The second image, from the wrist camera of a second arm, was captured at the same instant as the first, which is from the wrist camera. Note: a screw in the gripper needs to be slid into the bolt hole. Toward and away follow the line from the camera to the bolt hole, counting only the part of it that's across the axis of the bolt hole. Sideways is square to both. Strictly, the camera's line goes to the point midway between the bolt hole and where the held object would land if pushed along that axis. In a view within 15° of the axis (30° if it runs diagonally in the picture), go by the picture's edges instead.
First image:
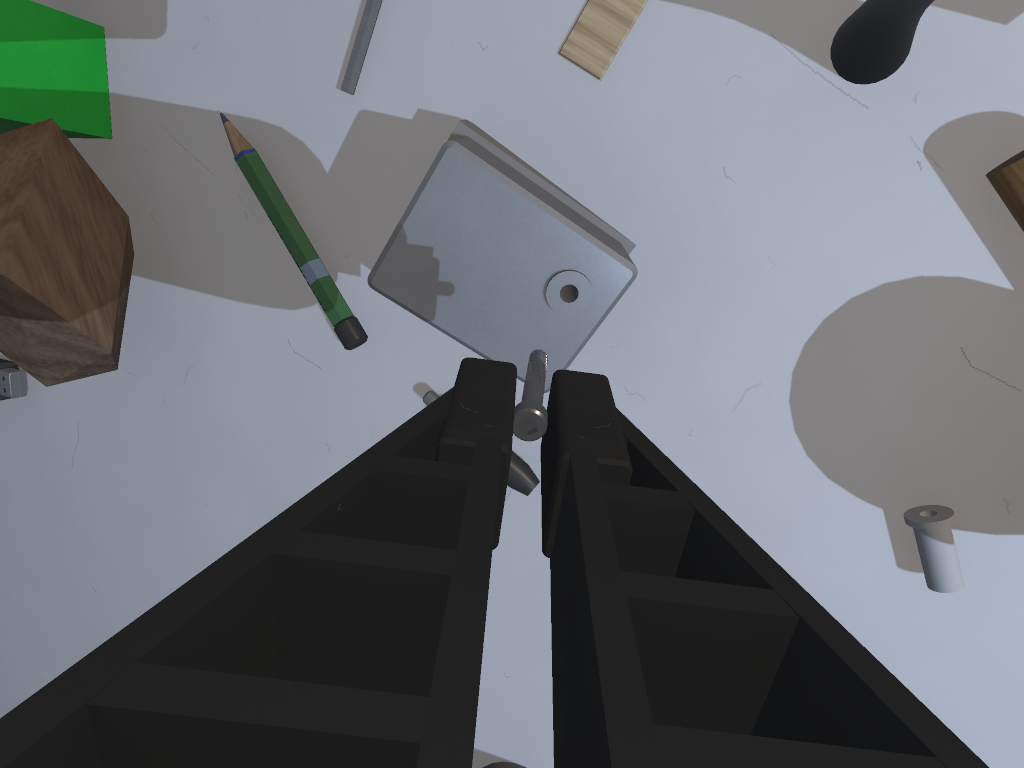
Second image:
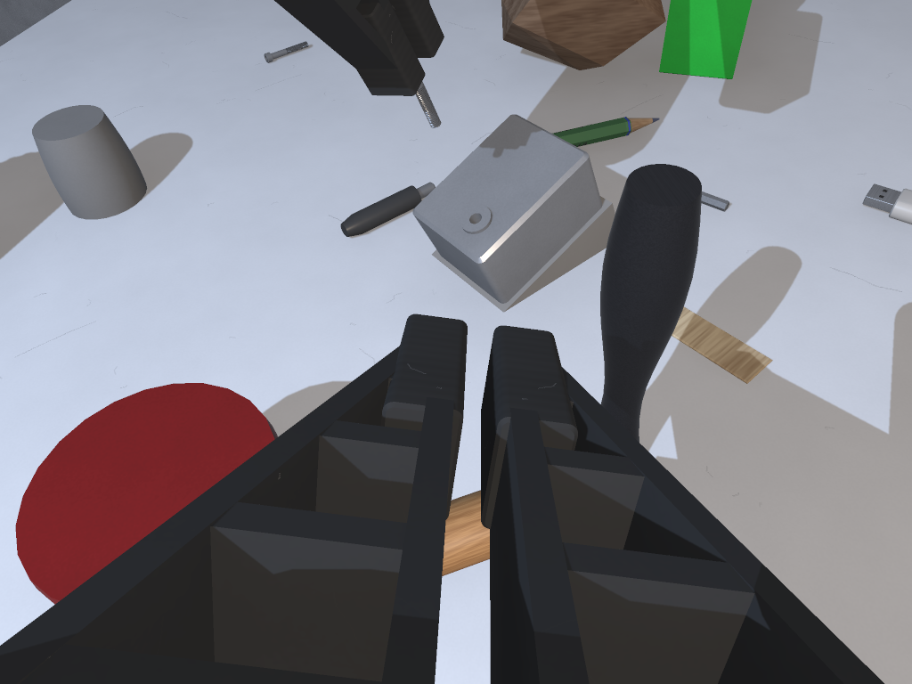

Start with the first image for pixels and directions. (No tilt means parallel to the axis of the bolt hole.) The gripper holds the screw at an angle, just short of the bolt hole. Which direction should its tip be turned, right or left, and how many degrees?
Left, 3 degrees

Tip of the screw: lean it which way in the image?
Left

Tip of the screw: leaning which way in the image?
Right

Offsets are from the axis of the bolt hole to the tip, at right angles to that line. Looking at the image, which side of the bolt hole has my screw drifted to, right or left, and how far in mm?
Left, 8.7 mm

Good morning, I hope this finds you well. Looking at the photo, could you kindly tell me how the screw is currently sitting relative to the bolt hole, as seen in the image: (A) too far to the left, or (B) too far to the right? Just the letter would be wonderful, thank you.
A

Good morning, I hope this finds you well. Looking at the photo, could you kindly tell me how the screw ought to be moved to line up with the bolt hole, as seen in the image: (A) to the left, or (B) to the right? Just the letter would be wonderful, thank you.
B

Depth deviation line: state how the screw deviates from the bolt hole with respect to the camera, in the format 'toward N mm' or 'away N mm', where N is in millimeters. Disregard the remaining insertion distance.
away 1.0 mm
